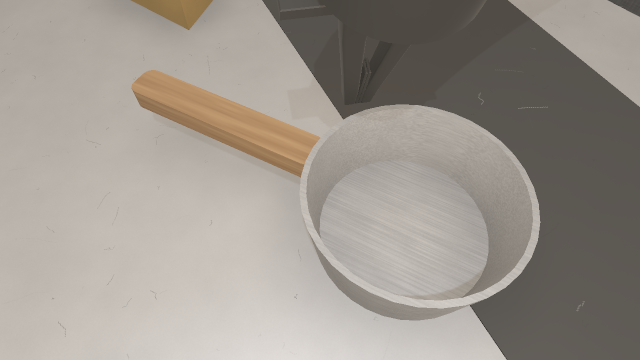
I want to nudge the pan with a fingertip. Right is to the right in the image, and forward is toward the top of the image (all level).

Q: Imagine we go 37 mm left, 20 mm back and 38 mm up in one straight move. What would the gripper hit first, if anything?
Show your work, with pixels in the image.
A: Path of the gripper's tip: (356, 96) to (296, 71)
Height above the table: 37 mm to 75 mm
Nothing is in the way.
Answer: Nothing
